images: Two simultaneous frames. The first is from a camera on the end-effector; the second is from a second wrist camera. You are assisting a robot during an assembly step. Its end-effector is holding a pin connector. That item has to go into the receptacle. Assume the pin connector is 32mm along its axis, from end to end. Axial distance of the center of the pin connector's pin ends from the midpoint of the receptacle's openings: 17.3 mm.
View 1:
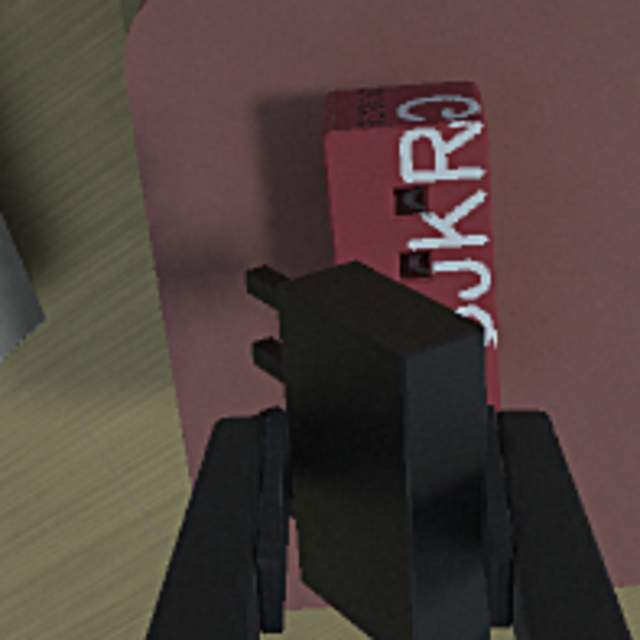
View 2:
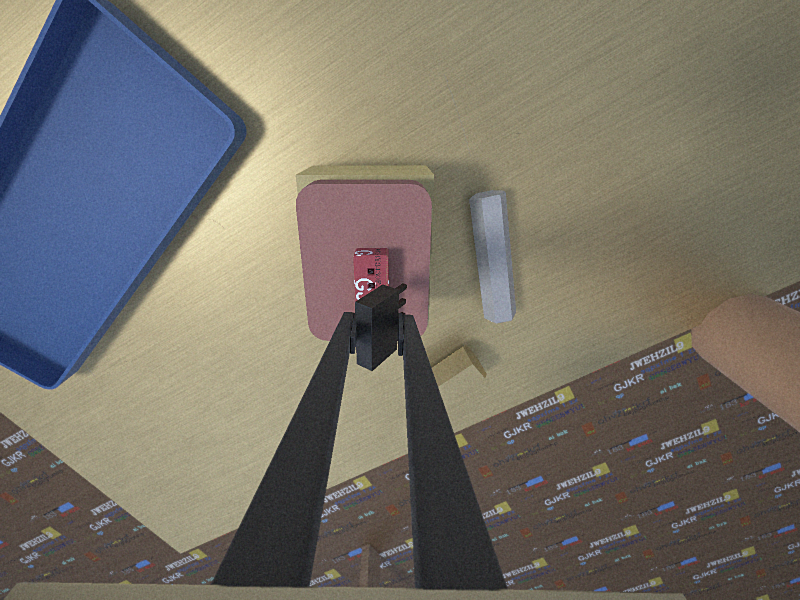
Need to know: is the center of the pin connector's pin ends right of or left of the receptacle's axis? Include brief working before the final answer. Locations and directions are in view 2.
Leading end at [403, 307], receptacle at [371, 293]
Gap along the axis ≈ 17.3 mm
Pushed straight in, it lands at [402, 293]
Its miss has a component of 30.8 px right
Scale that way ≈ 1.87 px/mm
Offset = 30.8 / 1.87 = 16.5 mm
So: Right

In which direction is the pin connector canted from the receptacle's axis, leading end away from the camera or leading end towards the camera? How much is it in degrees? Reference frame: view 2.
5° towards

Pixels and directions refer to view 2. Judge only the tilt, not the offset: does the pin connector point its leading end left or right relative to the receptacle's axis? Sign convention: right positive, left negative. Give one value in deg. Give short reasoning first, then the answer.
Leading end at [403, 307]
30 mm back along its center line: [366, 335]
If it were straight, that would be at [405, 338]
The difference has a component of 39.1 px left
At about 2.32 px/mm, that's 39.1 / 2.32 = 16.9 mm
Its back end leans asin(16.9 / 30) = 34° that way, so its leading end points right
So: 34

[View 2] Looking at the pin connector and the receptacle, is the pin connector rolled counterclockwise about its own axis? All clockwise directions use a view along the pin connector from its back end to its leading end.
No
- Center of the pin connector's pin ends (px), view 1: [265, 384]
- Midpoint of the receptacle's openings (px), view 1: [416, 298]
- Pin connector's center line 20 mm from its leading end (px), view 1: [372, 457]
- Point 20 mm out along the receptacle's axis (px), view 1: [422, 391]
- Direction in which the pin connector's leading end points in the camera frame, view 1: [-0.57, -0.34, 0.75]
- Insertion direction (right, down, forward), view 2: [-0.02, -0.41, 0.91]
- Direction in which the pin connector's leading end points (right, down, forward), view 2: [0.55, -0.39, 0.74]
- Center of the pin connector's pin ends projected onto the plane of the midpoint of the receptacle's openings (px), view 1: [272, 305]
